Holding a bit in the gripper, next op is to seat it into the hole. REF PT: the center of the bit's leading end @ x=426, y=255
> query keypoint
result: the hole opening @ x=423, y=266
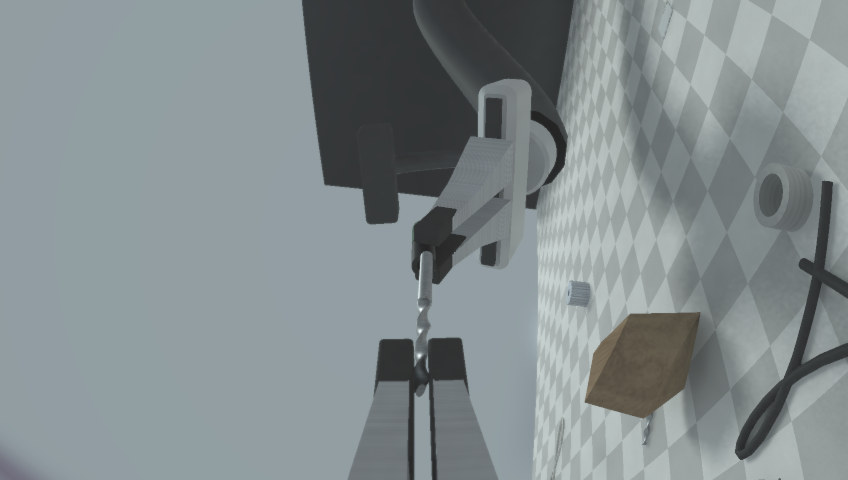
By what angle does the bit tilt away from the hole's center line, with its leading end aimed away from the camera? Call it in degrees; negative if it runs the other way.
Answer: 1
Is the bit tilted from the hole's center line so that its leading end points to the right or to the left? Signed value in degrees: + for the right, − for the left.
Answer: 2
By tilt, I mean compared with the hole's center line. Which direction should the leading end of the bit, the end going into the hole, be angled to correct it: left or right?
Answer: left
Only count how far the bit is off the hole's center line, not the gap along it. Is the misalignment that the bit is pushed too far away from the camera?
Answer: No
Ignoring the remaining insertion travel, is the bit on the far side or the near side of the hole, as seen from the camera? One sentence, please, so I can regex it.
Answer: It is on the near side.
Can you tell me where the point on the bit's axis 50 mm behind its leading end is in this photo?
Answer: x=422, y=340
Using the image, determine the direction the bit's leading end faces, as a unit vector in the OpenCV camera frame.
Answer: [0.02, -0.42, 0.91]
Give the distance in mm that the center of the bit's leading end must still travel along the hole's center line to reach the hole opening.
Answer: 18.8 mm
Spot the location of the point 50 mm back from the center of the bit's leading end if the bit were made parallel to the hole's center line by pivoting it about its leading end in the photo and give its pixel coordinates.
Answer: x=430, y=342
